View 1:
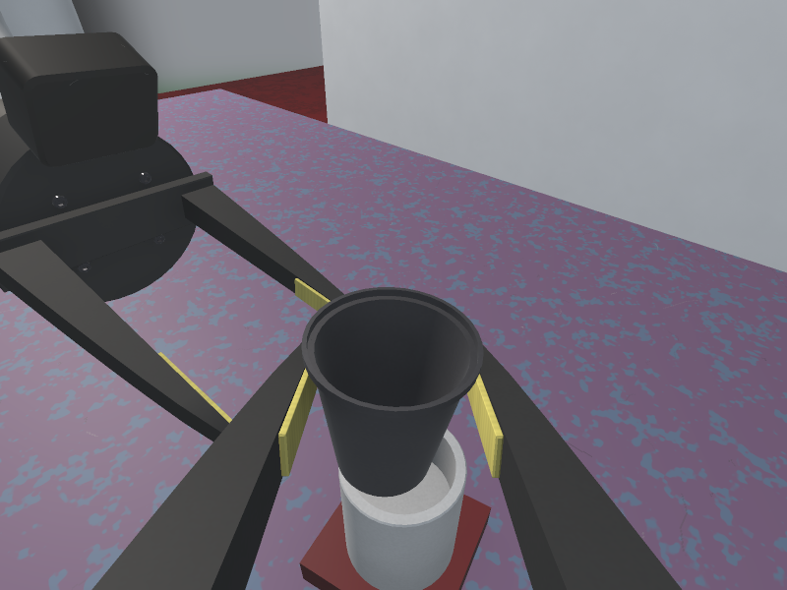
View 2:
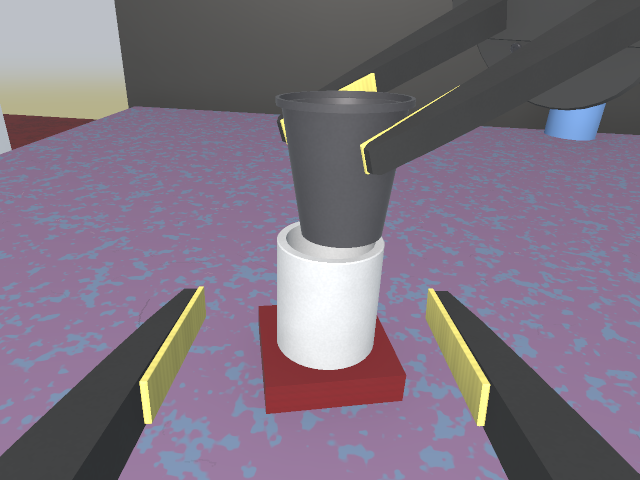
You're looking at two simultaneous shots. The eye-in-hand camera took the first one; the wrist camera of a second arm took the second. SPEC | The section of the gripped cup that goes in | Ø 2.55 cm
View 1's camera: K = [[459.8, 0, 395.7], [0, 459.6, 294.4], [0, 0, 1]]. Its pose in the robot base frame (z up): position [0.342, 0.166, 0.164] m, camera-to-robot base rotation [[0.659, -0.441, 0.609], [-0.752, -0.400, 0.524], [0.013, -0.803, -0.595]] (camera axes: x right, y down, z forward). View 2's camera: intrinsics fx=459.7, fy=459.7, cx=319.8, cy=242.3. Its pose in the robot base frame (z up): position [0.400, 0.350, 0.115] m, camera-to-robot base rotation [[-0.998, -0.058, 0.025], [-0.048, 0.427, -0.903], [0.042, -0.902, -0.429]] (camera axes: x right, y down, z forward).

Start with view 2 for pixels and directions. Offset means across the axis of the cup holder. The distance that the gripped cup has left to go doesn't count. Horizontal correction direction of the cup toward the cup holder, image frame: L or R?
L

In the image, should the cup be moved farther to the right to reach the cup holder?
No

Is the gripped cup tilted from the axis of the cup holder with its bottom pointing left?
no

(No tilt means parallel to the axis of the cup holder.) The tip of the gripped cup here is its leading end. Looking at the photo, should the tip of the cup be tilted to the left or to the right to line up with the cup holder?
To the left.

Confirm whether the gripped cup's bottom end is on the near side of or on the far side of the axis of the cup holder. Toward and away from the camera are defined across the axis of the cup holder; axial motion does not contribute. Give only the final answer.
near side

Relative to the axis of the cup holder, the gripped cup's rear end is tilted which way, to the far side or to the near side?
far side

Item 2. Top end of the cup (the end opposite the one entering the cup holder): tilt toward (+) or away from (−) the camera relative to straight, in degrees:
-2°
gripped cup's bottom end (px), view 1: (384, 452)
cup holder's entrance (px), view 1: (402, 462)
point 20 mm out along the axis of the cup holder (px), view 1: (404, 415)
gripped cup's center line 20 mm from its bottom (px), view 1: (388, 403)
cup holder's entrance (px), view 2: (330, 238)
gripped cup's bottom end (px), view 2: (341, 231)
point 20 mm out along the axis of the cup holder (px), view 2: (334, 180)
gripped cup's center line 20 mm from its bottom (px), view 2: (343, 170)
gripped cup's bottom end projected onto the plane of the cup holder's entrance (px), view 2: (340, 244)
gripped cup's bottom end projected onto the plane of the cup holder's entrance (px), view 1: (384, 461)
